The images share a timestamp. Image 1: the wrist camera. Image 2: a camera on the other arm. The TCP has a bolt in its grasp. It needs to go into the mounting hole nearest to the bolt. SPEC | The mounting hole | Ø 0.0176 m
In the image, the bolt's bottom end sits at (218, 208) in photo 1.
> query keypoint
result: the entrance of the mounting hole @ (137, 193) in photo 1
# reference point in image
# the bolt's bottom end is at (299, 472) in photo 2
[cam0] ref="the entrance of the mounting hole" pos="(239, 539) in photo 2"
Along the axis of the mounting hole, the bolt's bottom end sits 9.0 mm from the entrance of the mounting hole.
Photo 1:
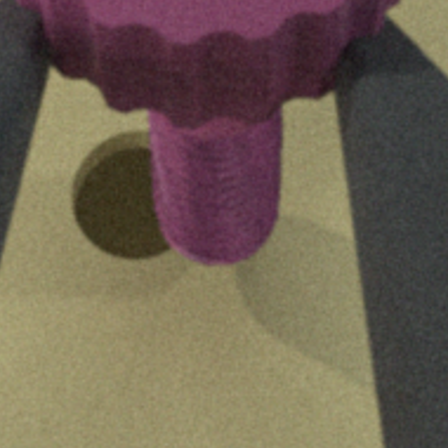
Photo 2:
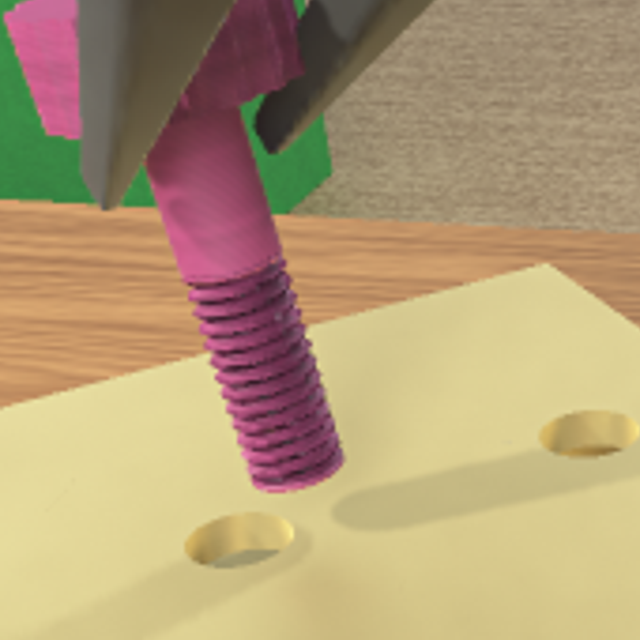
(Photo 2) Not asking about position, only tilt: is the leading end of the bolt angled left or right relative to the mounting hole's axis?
Right
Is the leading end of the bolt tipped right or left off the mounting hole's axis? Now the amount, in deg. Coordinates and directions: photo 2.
Right, 6 degrees
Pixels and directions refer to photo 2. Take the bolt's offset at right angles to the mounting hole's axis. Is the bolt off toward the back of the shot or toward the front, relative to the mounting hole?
Toward the back
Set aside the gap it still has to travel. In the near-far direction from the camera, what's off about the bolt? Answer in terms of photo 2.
It's too far from the camera.
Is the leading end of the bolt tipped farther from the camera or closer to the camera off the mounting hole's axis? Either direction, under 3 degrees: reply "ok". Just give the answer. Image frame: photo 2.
Closer
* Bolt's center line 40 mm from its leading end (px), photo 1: (213, 45)
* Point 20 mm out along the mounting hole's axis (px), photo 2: (212, 425)
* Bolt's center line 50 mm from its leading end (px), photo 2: (196, 150)
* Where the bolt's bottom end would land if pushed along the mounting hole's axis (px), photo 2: (308, 522)
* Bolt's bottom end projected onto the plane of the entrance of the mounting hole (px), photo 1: (216, 229)
